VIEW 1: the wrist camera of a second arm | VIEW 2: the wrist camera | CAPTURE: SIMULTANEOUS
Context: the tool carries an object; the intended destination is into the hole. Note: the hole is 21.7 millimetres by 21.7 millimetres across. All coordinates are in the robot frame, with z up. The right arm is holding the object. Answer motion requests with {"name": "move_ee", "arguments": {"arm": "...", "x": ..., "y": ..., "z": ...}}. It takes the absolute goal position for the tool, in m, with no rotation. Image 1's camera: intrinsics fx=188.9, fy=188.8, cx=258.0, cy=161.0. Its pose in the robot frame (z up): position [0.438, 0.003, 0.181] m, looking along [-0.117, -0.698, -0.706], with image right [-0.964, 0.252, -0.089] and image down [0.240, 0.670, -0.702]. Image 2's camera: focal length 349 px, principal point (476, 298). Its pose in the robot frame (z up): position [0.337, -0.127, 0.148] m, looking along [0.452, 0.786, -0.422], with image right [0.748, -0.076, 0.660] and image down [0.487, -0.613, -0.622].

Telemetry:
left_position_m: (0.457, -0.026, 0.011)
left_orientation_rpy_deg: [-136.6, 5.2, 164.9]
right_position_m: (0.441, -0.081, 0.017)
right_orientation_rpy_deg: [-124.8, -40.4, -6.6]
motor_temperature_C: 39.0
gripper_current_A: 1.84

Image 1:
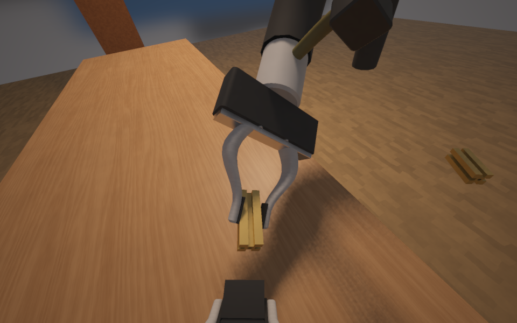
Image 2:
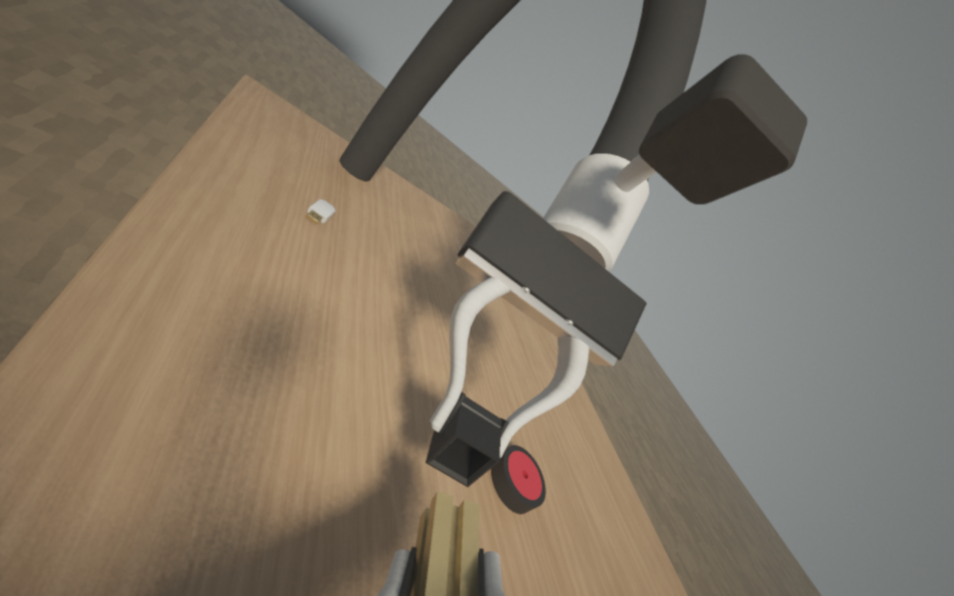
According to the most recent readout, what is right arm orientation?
[-124.8, -40.4, -6.6]
